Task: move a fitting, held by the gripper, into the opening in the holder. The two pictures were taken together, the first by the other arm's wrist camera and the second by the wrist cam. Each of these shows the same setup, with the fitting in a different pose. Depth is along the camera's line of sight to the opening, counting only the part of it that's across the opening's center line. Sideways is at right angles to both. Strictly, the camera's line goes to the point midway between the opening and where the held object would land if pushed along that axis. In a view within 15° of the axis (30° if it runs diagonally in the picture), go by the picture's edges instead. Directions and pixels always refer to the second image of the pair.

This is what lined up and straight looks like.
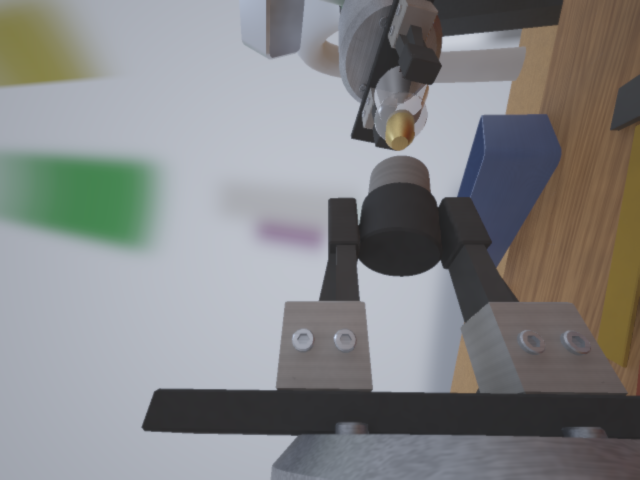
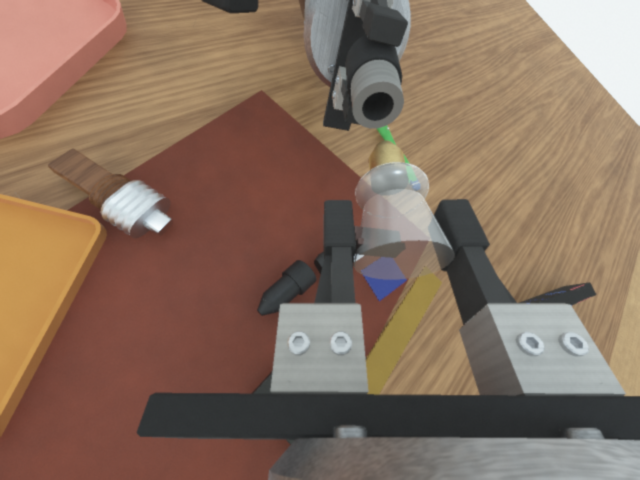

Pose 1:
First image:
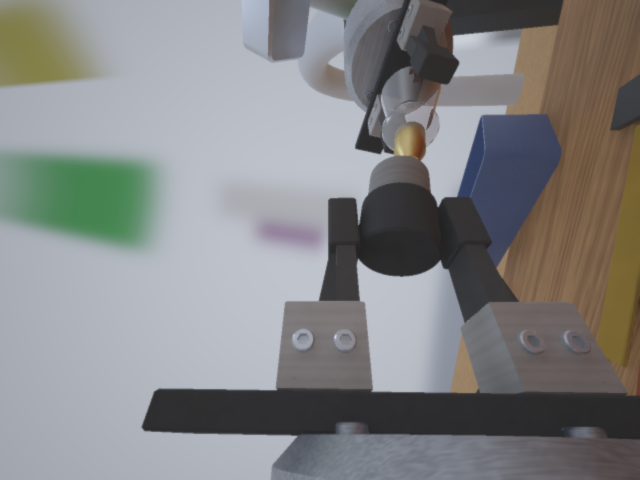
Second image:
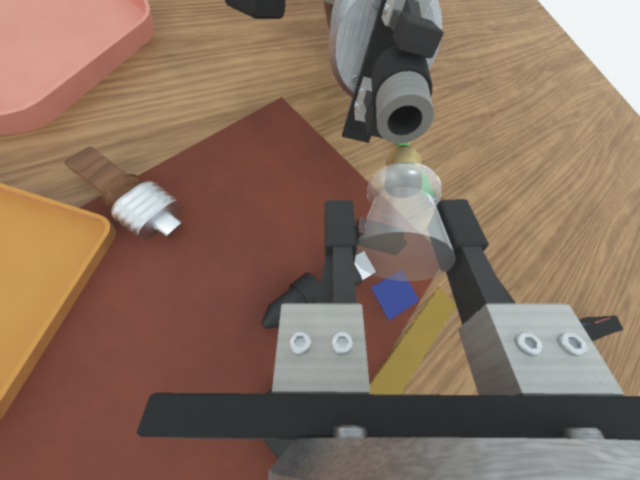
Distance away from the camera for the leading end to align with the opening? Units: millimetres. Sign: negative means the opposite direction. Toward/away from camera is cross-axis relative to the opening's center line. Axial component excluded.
-3.8
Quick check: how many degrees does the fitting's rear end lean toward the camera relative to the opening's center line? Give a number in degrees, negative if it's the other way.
4
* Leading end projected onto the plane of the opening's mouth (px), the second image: (401,130)

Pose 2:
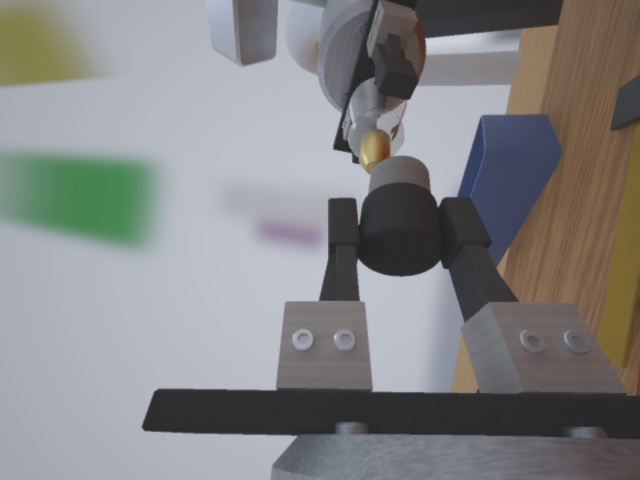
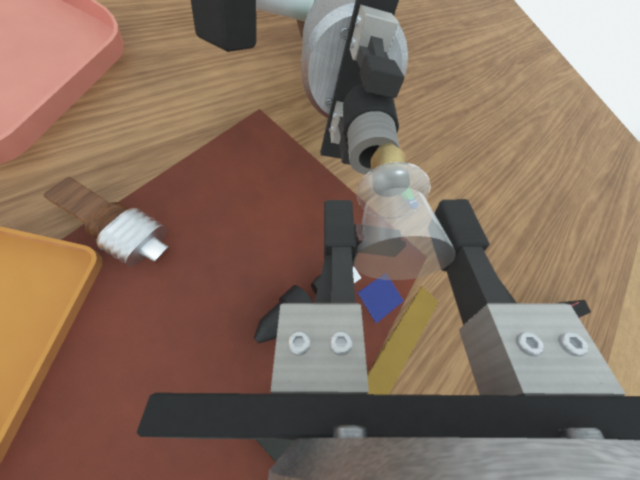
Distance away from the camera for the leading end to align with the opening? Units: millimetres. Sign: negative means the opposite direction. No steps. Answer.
7.7
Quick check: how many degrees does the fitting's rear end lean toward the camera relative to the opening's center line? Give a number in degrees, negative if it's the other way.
3
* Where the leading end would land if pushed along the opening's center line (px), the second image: (384,139)

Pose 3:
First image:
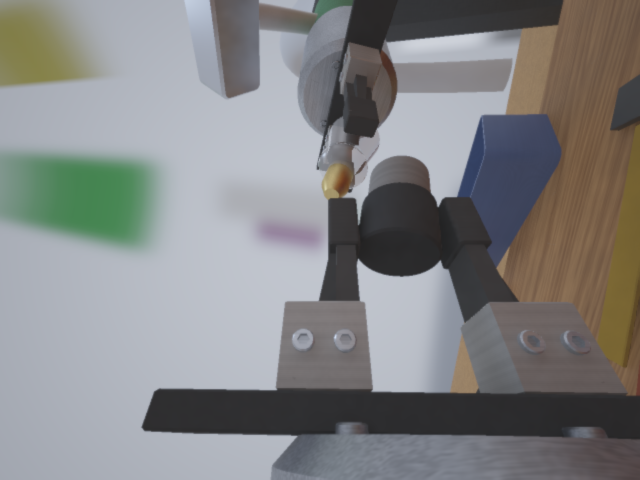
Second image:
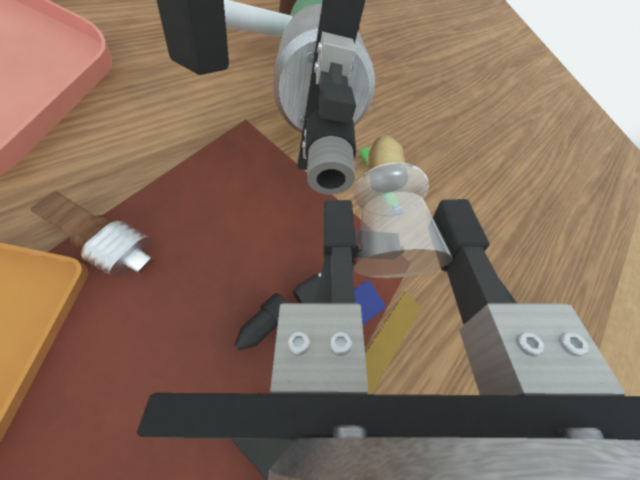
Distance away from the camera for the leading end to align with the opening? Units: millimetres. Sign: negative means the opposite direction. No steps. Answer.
18.1
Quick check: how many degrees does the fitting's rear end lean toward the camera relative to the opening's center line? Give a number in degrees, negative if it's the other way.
-6
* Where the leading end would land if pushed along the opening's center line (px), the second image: (382,138)
